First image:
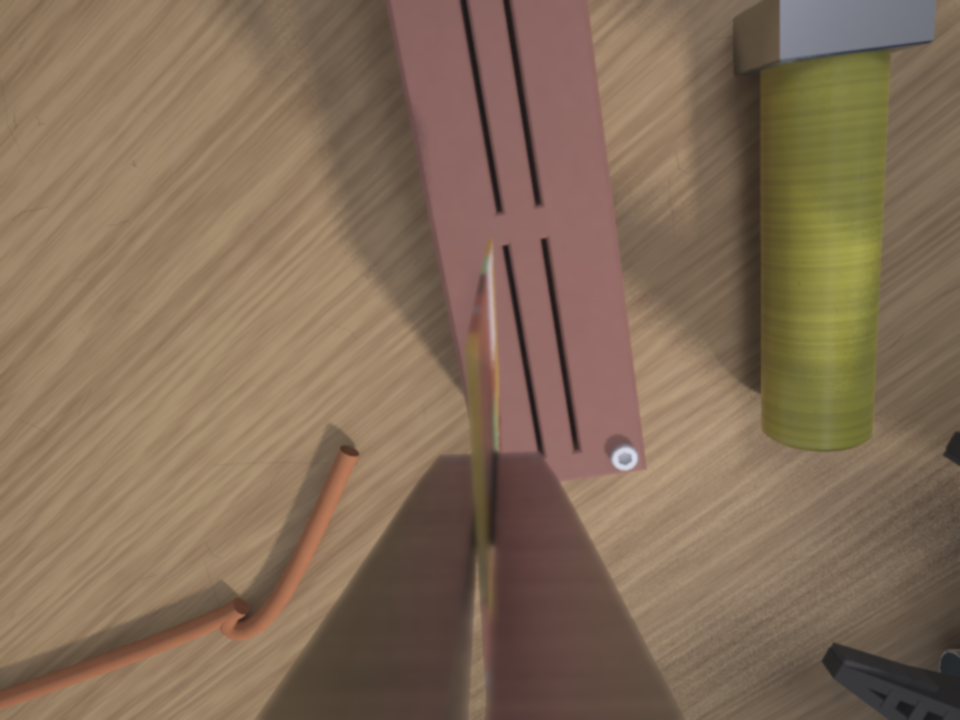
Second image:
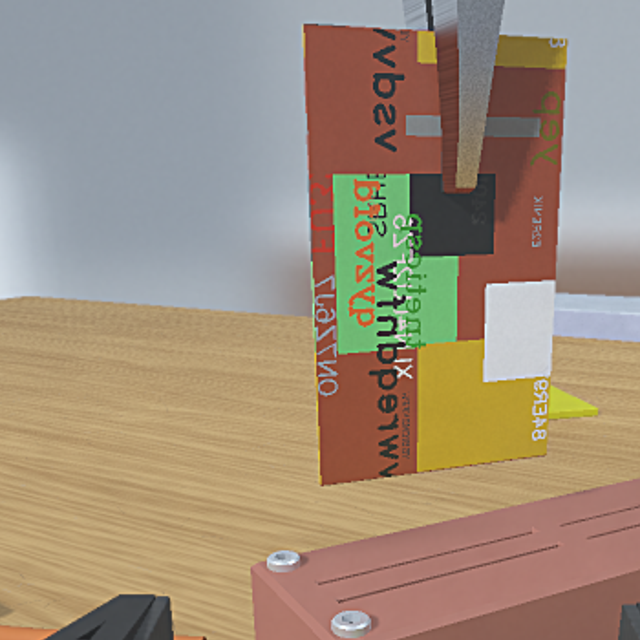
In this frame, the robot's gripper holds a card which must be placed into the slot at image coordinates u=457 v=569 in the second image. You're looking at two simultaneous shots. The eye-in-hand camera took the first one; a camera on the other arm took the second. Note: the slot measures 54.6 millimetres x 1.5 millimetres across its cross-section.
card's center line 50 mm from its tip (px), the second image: [440, 232]
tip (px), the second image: [438, 469]
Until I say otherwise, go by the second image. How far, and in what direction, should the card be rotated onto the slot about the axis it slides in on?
7 degrees counterclockwise
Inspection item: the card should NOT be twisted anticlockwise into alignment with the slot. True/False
False
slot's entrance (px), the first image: [560, 349]
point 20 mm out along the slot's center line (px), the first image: [567, 374]
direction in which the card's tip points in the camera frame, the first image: [0.04, -0.29, 0.96]
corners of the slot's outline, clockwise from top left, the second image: [340, 597], [555, 543], [559, 545], [344, 600]
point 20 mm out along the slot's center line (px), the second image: [458, 478]
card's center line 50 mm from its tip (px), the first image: [491, 455]
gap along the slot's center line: 16.8 mm
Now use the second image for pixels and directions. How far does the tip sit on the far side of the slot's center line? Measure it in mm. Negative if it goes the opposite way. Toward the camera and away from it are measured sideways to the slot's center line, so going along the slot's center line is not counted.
+15.1
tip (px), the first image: [496, 361]
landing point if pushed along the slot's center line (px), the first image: [497, 341]
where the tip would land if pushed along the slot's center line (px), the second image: [437, 540]
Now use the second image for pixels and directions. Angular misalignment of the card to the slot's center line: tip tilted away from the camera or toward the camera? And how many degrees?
0°
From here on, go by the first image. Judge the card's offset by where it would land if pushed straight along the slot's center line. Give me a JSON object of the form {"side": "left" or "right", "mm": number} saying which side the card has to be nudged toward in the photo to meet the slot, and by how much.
{"side": "right", "mm": 15.2}
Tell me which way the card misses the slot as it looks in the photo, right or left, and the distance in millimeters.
Left, 15.2 millimeters
